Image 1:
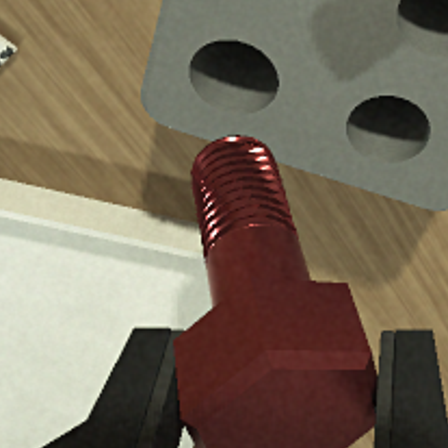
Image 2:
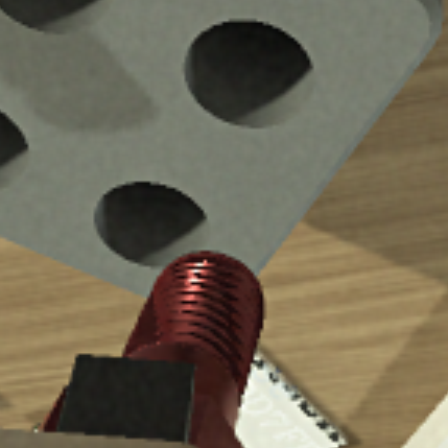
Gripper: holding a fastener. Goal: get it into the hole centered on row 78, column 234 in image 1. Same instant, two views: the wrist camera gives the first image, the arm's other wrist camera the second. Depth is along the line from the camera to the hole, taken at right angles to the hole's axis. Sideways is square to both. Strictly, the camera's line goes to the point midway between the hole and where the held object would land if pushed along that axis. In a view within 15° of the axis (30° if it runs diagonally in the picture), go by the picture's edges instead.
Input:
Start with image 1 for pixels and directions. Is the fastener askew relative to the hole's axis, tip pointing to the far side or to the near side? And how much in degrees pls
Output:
9 deg to the far side

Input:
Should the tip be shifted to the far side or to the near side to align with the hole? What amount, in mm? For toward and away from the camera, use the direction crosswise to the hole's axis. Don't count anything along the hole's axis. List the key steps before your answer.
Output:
Image 1: tip at [233, 167], hole at [234, 78]
Image 2: tip at [209, 300], hole at [152, 226]
Let g be the gap along the axis, d the offset away from image 1's camera, and s the offset to the right in image 1
s ≈ 5.4 mm
In image 1 it looks 15.9 mm out along the axis: 0.59 g + 0.81 d - 0.02 s = 15.9
In image 2 it looks 10.4 mm across the axis (right is positive): 0.98 d + 0.21 s = 10.4
Solving: g = 14.2 mm, d = 9.5 mm
Final answer: 9.5 mm to the near side

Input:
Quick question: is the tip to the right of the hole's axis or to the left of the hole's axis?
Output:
Right

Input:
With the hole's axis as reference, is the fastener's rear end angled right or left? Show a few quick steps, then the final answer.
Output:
Tip at [233, 167]
50 mm back along its center line: [281, 377]
If it were straight, that would be at [158, 401]
The difference has a component of 107.3 px right
At about 7.27 px/mm, that's 107.3 / 7.27 = 14.8 mm
Its rear end leans asin(14.8 / 50) = 17° that way, so its tip points left
Final answer: Right
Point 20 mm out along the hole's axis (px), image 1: [210, 141]
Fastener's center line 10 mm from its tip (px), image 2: [197, 335]
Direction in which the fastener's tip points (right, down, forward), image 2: [0.04, -0.36, 0.93]
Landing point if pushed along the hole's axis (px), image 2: [225, 230]
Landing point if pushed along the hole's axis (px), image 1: [248, 122]
